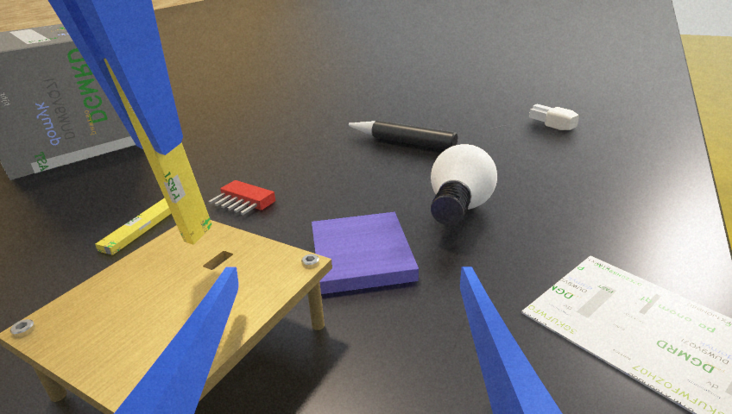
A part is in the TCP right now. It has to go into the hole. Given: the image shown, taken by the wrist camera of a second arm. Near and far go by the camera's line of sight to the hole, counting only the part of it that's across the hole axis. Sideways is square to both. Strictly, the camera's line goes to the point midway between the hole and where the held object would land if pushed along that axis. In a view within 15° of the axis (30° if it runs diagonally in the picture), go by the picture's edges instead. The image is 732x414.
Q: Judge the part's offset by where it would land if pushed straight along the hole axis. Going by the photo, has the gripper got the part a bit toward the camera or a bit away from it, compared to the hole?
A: A bit toward the camera, 3.4 mm.
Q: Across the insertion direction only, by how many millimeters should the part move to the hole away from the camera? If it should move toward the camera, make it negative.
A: +3.4 mm
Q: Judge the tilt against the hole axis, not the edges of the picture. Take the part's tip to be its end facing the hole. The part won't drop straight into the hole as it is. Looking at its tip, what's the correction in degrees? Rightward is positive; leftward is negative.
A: -5°
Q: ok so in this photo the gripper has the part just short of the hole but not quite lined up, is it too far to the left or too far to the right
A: too far to the left
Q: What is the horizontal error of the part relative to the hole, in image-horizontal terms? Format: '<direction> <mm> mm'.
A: left 4.3 mm
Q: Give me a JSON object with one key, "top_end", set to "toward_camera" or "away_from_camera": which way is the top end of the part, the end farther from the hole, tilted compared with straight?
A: {"top_end": "toward_camera"}
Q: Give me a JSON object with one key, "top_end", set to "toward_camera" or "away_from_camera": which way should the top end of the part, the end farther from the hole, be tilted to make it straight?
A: {"top_end": "away_from_camera"}
